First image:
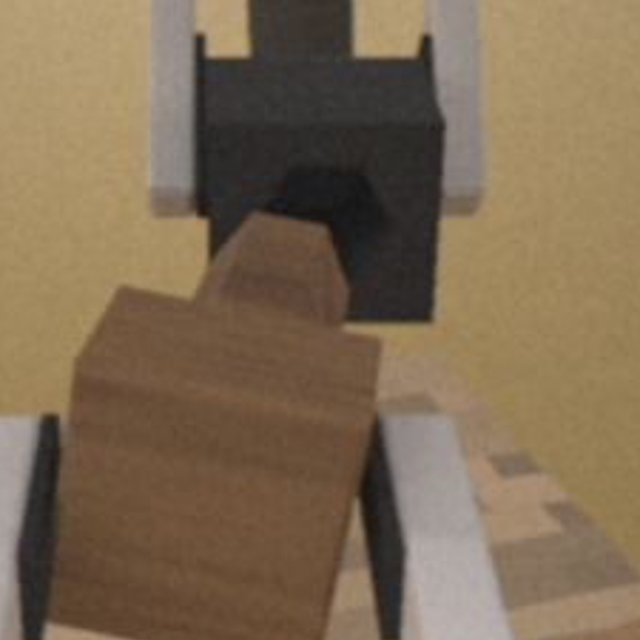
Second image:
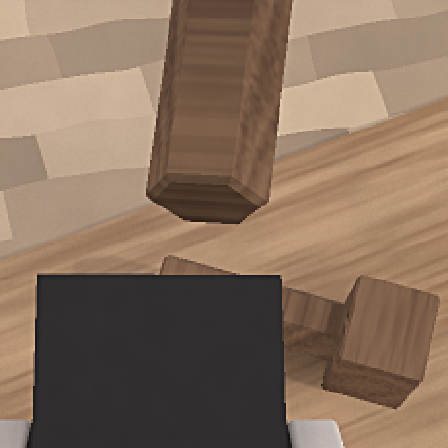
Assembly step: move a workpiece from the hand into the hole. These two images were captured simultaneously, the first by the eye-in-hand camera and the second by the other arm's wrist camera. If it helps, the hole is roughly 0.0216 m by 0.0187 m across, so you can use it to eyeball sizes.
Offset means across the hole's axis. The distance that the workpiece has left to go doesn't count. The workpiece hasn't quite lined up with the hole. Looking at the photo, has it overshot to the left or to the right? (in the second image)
It has overshot to the right.
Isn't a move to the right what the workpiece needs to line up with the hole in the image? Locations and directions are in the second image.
No
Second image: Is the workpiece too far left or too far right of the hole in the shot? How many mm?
Right, 7.9 mm
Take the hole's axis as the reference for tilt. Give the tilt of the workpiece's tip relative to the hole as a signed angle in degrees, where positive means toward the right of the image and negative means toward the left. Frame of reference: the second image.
-8°
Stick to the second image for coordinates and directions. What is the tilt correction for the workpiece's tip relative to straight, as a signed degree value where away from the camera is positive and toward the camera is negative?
-5°
